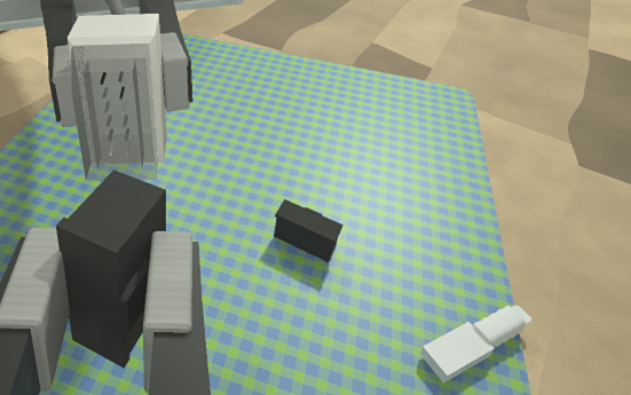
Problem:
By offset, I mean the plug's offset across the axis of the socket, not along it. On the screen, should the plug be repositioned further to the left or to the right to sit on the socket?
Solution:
It should be repositioned further to the left.
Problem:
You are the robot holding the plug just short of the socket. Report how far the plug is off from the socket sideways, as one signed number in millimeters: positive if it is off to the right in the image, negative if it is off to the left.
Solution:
+10 mm
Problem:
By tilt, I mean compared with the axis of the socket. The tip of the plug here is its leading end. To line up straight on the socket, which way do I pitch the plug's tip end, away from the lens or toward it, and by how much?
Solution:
Away from the lens, 7°
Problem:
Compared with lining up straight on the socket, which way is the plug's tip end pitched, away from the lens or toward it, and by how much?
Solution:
Toward the lens, 7°
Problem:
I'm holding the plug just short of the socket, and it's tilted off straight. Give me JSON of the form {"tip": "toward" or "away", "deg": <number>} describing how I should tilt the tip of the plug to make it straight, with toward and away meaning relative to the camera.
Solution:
{"tip": "away", "deg": 7}
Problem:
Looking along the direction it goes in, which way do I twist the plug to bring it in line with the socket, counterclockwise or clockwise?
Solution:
Twist it 4° counterclockwise.
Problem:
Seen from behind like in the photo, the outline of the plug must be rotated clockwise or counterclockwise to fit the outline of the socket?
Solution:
counterclockwise
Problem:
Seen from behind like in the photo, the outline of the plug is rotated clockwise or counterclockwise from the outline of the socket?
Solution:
clockwise
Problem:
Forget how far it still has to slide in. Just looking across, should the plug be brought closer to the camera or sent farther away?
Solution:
closer
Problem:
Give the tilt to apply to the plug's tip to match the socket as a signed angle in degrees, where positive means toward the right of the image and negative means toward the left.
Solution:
-25°
